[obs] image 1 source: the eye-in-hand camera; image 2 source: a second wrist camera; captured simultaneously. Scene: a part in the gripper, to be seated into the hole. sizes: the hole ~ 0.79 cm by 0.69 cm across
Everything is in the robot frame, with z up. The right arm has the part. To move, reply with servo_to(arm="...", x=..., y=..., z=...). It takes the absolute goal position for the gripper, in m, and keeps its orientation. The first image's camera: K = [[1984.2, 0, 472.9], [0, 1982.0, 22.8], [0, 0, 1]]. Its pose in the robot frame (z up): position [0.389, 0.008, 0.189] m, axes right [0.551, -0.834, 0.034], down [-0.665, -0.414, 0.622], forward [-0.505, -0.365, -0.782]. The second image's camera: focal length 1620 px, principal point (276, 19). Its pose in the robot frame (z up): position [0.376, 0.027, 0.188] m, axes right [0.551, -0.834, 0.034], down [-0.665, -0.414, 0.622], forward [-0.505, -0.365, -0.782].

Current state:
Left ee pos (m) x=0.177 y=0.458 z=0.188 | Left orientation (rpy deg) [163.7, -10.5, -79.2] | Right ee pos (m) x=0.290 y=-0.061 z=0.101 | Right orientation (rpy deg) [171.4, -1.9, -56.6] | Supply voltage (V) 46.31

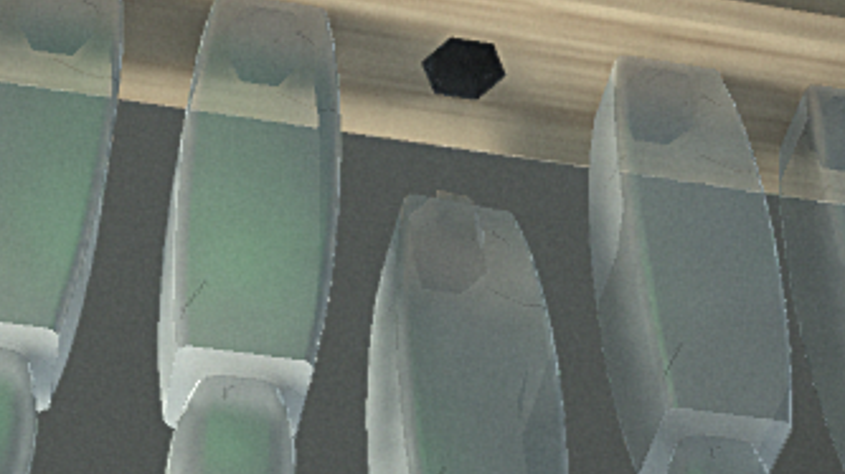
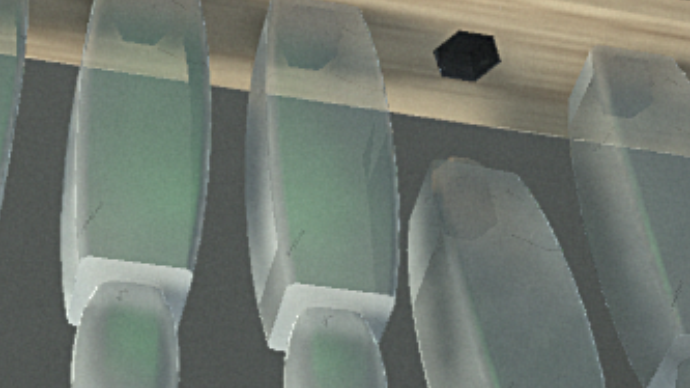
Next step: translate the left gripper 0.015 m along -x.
servo_to(arm="left", x=0.162, y=0.458, z=0.188)
